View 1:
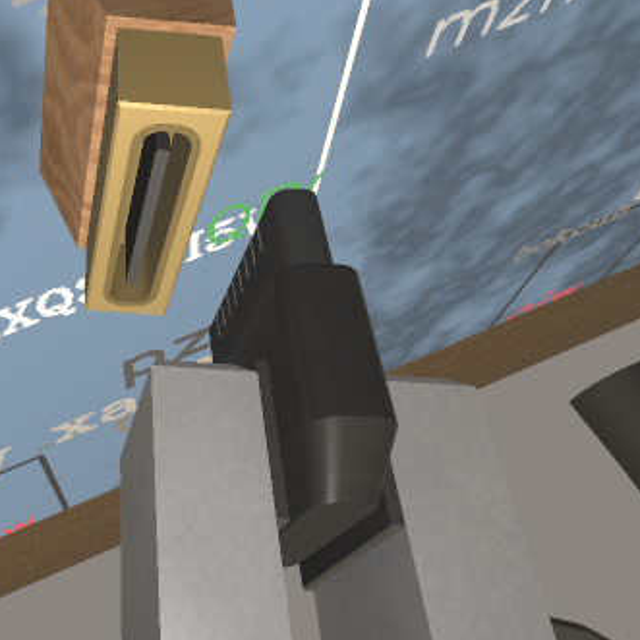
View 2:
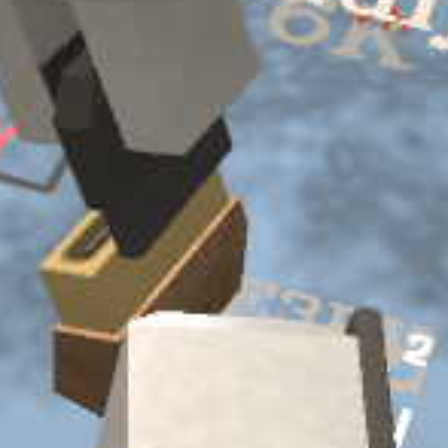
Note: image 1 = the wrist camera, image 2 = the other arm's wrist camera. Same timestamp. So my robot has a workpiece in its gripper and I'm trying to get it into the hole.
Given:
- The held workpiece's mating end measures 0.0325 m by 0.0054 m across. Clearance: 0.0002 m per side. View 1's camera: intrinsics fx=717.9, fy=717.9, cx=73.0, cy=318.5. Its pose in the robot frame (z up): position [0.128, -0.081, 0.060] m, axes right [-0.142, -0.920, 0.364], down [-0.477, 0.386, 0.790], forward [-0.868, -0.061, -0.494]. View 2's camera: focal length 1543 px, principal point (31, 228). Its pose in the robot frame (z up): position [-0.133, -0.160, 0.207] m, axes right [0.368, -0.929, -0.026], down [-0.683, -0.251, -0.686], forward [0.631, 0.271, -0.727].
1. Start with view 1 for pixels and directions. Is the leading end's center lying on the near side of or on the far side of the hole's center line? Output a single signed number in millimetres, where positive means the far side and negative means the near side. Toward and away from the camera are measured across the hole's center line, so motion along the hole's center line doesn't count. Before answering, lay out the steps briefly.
View 1: leading end at (255, 272), hole at (145, 229)
View 2: leading end at (177, 198), hole at (125, 203)
Let g be the gap along the axis, d the offset away from view 1's camera, and s the offset to the right in view 1
s ≈ 13.5 mm
In view 1 it looks 6.2 mm out along the axis: 0.76 g + 0.65 d - 0.06 s = 6.2
In view 2 it looks -2.6 mm out along the axis: 0.86 g - 0.44 d - 0.26 s = -2.6
Solving: g = 4.1 mm, d = 6.0 mm
Answer: 6.0
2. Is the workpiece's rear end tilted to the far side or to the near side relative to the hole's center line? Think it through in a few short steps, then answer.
If it were straight, the workpiece would be seen about 53° from end-on
It's seen about 56° from end-on
Its rear end leans 56 - 53 = 3° to the far side, so its leading end points to the near side
Answer: far side
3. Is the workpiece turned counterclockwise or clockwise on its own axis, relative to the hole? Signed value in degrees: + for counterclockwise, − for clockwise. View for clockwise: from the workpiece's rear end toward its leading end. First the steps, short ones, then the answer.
Across its leading end, its midline runs from (234, 271) to (275, 273)
Matched to the hole, that would run from (234, 271) to (275, 273)
So it's rolled about 0°
Answer: 0
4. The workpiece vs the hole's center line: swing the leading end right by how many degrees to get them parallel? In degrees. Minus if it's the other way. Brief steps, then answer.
Leading end at (255, 272)
30 mm back along its center line: (295, 498)
If it were straight, that would be at (286, 495)
The difference has a component of 9.2 px right
At about 9.64 px/mm, that's 9.2 / 9.64 = 1.0 mm
Its rear end leans asin(1.0 / 30) = 2° that way, so its leading end points left
Answer: 2
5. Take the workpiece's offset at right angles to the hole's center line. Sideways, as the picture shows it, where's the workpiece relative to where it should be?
Too far right
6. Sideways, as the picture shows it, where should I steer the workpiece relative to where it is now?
Further left
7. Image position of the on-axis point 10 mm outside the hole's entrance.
(147, 291)
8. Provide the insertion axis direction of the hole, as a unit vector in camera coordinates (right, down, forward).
[0.03, -0.83, 0.56]
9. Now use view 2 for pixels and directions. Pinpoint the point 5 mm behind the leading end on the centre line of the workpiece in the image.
(169, 176)
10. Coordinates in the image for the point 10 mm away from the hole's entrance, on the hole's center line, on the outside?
(107, 158)
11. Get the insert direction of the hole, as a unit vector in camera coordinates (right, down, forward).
[0.35, 0.79, 0.51]
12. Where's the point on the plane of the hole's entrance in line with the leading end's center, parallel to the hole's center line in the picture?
(184, 218)
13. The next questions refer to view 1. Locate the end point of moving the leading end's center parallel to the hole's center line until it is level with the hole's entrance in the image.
(251, 247)
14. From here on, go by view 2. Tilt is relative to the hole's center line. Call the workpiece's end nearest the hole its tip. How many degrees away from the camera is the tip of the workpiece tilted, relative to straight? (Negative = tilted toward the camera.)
3°
